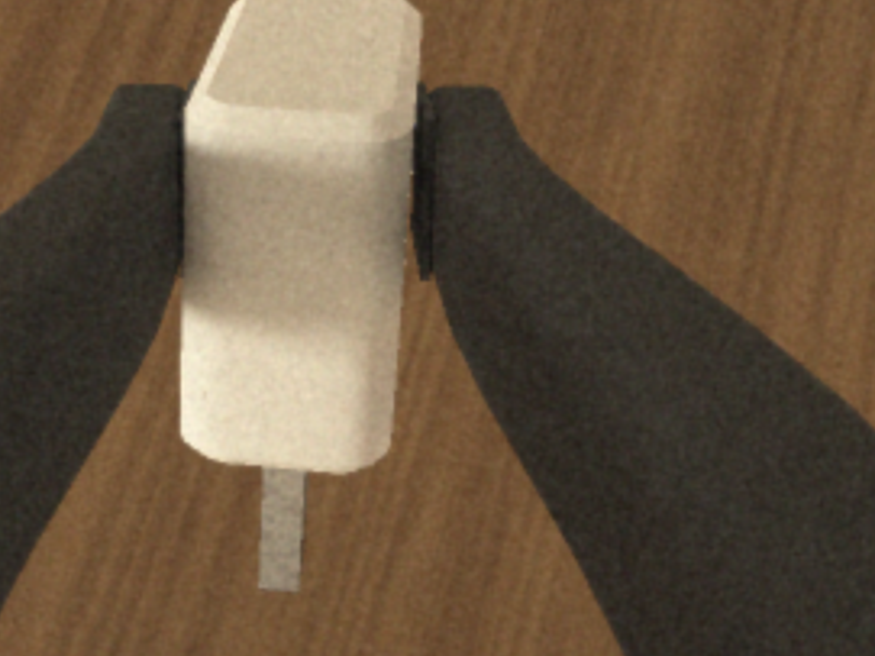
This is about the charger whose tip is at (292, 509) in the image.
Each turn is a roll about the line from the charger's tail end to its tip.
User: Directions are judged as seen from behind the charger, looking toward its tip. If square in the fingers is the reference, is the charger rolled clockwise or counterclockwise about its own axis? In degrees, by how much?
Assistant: Clockwise, 5°

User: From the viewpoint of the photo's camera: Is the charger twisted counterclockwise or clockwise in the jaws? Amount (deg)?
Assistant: Clockwise, 5°

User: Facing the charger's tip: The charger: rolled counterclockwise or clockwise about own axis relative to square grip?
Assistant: Counterclockwise
